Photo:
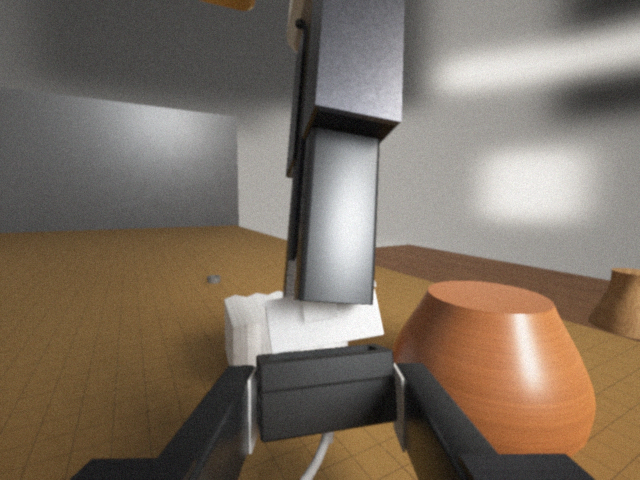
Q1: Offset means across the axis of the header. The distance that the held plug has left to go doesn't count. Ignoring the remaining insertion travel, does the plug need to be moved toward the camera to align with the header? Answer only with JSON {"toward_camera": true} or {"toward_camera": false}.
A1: {"toward_camera": false}
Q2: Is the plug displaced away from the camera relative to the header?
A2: No
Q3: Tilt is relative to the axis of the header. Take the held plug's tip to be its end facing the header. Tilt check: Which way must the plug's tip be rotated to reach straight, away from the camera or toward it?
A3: The tip must be rotated 2° away from the camera.
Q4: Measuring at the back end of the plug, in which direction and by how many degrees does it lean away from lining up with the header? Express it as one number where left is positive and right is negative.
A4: +7°
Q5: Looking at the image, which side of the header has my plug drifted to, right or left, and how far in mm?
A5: Right, 1.6 mm
